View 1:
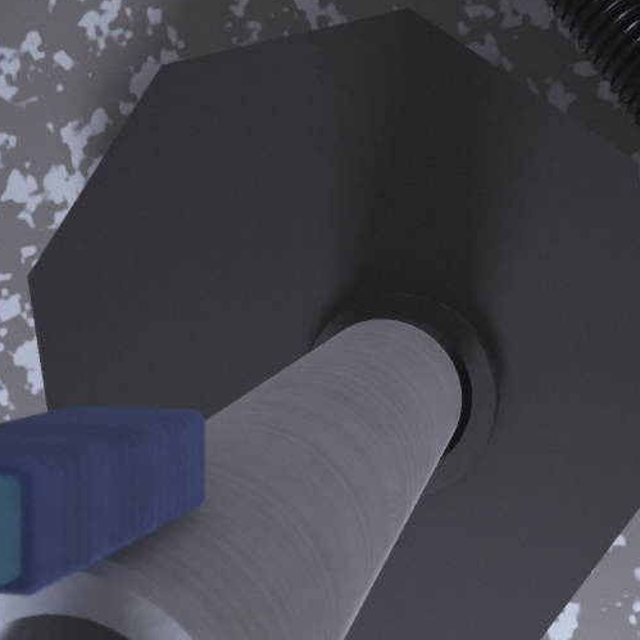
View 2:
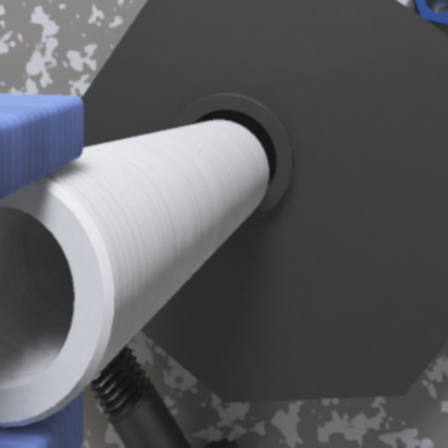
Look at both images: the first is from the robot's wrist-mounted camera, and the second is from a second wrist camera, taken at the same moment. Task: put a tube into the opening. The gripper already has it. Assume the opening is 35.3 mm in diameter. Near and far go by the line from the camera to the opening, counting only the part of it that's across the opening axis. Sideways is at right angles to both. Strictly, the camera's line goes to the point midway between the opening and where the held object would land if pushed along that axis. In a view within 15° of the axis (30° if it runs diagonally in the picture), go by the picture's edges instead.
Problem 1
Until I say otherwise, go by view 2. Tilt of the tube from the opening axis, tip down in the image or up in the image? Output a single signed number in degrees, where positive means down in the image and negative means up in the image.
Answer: +7

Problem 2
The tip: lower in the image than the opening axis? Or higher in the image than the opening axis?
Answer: Lower

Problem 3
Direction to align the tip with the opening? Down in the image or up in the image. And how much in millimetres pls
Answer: Up, 1 mm

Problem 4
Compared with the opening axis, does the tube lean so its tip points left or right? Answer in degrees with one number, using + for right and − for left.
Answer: +2

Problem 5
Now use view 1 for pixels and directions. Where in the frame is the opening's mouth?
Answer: (396, 395)

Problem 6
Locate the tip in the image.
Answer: (384, 396)

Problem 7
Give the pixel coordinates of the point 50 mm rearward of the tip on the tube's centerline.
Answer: (313, 474)

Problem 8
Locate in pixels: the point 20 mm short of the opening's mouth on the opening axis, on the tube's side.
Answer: (371, 407)

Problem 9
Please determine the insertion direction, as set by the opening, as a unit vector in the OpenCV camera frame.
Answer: [0.19, 0.00, 0.98]

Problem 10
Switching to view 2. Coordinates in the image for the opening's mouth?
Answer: (227, 159)

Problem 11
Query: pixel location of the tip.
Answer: (219, 171)

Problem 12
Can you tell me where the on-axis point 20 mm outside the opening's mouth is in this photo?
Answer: (213, 174)

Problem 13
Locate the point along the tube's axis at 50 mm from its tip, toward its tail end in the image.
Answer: (168, 199)

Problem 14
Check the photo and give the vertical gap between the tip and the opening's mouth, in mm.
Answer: 11 mm

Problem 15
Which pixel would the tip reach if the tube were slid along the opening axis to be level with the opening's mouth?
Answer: (226, 162)

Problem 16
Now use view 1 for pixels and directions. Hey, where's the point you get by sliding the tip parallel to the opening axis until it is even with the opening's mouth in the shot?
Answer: (397, 389)

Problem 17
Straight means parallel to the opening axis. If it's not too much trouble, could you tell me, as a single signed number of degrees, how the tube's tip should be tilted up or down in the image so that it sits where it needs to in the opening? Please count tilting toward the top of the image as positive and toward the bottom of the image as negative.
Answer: -7°
